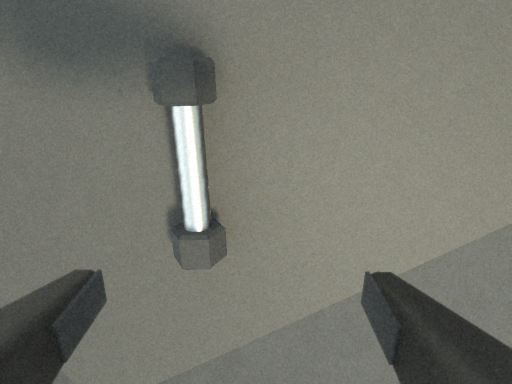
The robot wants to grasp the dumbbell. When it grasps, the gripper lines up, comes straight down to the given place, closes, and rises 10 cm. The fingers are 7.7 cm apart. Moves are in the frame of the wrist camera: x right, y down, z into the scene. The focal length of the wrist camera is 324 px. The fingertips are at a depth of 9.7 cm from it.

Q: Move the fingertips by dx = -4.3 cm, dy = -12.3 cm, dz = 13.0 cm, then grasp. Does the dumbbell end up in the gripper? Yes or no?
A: No

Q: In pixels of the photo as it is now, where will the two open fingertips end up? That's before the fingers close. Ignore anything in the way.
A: [129, 56] and [239, 57]

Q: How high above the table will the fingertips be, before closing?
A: 2.4 cm

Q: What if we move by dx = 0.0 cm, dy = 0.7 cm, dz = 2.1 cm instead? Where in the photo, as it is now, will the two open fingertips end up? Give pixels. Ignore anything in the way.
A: [132, 286] and [343, 287]

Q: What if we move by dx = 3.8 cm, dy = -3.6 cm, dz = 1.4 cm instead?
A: [235, 167] and [459, 169]

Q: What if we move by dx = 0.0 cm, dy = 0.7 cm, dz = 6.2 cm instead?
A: [163, 262] and [321, 264]

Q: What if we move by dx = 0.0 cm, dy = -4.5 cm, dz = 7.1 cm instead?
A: [168, 157] and [317, 159]
